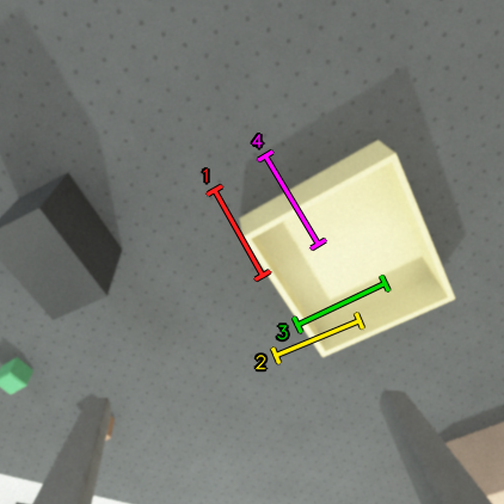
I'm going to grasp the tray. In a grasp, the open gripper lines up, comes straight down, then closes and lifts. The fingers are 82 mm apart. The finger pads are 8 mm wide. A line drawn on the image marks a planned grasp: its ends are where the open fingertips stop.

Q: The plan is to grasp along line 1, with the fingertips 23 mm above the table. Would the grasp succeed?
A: No.
